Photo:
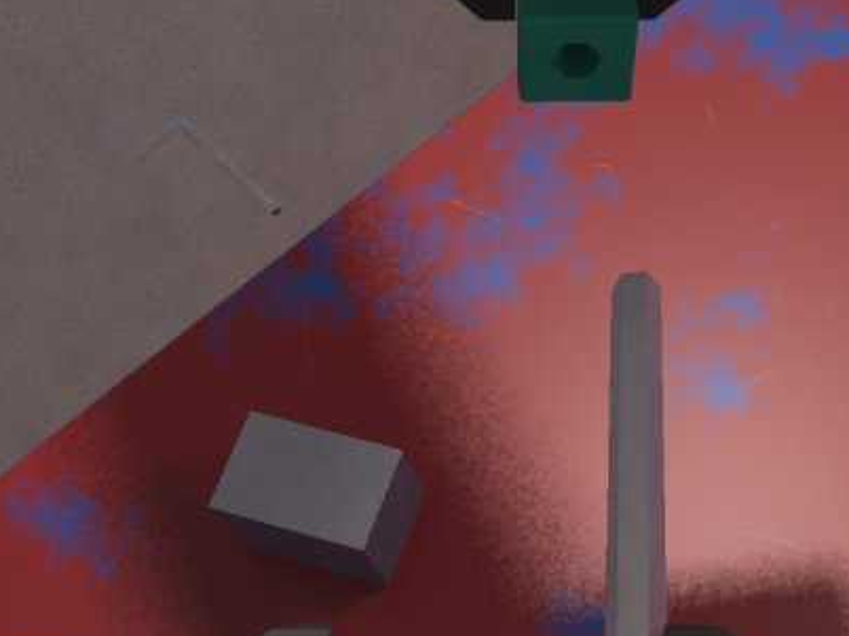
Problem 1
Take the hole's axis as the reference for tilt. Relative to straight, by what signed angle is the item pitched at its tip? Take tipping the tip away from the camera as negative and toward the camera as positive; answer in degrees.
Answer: -9°
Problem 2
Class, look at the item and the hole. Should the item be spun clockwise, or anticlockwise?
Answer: clockwise
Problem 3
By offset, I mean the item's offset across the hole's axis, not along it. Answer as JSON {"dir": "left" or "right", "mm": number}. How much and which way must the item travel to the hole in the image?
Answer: {"dir": "left", "mm": 3.4}
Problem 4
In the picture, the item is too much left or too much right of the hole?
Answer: Too much right
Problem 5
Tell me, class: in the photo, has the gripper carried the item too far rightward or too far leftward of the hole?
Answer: It has carried it too far rightward.
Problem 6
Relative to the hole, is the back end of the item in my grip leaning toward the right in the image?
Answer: No
